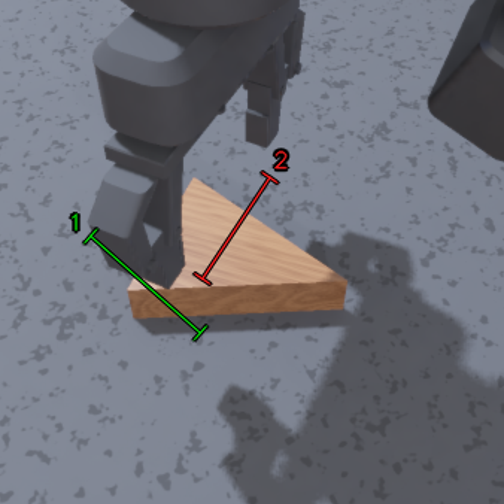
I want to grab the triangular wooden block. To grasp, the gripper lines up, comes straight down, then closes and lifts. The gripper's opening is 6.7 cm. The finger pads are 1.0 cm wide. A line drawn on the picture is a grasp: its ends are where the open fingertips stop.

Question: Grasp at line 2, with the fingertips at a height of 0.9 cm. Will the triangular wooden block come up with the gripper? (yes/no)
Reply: no
